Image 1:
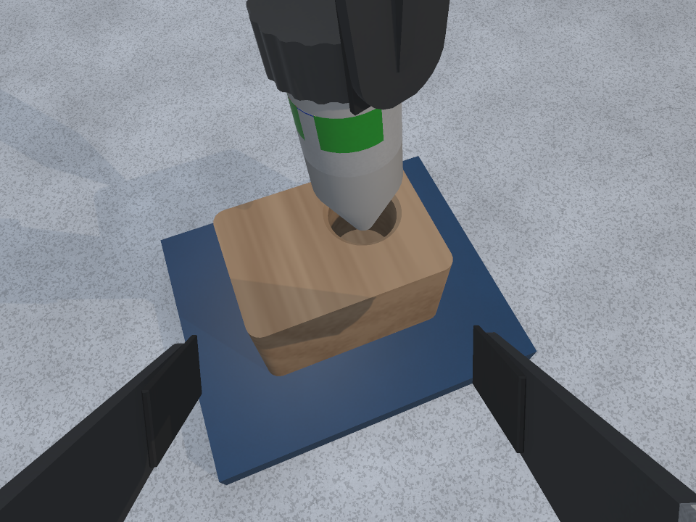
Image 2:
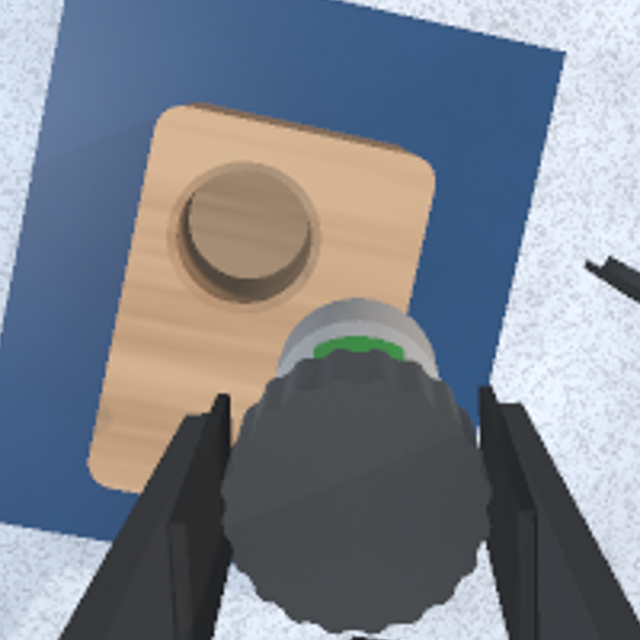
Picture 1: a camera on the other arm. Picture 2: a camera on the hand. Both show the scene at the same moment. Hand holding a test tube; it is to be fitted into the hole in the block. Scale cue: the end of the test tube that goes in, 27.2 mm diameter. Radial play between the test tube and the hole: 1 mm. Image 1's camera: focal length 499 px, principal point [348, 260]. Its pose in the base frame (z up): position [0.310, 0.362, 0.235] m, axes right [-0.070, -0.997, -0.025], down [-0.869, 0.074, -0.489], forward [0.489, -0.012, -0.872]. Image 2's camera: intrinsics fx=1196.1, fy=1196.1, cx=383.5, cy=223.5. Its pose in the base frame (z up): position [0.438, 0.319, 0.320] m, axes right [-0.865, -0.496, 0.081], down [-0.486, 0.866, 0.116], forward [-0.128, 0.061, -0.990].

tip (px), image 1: [363, 222]
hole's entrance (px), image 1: [362, 211]
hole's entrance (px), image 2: [244, 238]
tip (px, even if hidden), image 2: [357, 337]
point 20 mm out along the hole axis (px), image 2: [240, 251]
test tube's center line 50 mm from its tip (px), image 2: [357, 425]
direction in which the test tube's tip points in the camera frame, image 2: [-0.02, -0.17, 0.98]
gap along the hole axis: 32.6 mm
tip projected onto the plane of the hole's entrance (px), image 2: [348, 305]
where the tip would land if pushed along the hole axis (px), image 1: [363, 268]
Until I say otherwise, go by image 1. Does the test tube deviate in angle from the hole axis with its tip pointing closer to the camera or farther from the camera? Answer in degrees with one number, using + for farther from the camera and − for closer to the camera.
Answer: -1.0
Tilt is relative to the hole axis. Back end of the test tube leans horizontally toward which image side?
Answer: Left
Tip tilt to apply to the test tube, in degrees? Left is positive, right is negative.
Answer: +4.7°
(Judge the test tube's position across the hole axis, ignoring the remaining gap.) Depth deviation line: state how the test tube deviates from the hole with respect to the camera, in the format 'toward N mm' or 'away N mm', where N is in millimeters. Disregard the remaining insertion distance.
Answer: toward 27.1 mm
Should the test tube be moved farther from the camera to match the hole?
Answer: Yes
